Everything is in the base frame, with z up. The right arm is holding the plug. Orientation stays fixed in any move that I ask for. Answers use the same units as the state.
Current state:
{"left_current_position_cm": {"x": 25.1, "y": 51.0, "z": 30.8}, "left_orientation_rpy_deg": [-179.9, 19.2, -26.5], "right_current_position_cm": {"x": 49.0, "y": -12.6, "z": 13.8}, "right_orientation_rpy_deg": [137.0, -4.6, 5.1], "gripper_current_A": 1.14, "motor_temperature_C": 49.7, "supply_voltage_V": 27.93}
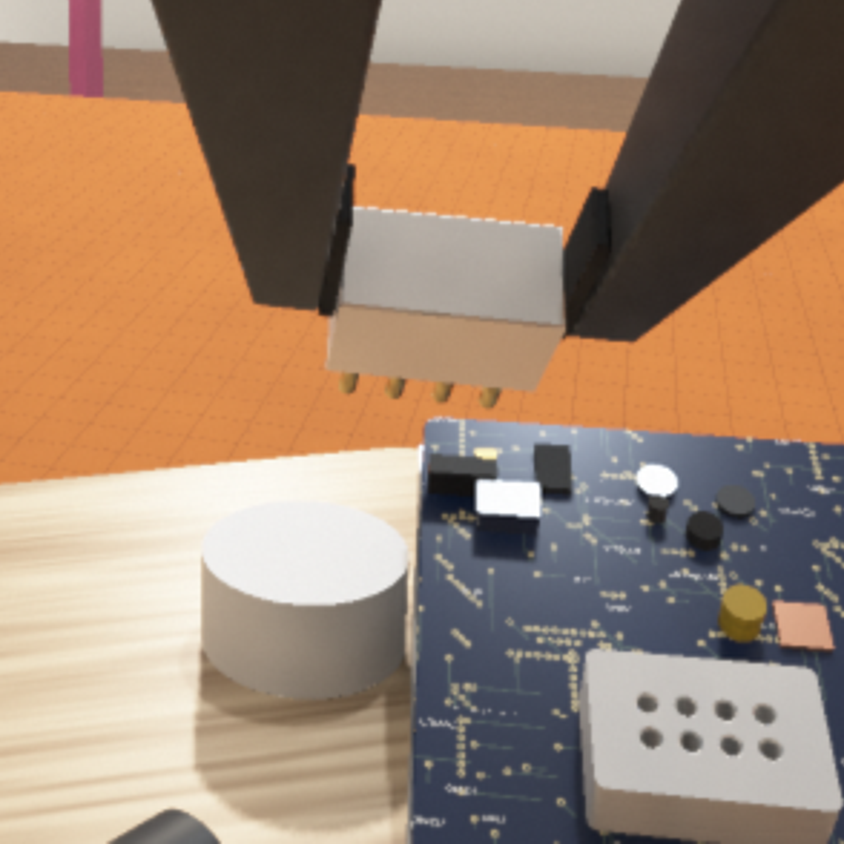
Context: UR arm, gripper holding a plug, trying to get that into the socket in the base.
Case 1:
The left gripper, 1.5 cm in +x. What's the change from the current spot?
{"x": 1.5, "y": 0.0, "z": 0.0}

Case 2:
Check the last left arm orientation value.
[-179.9, 19.2, -26.5]
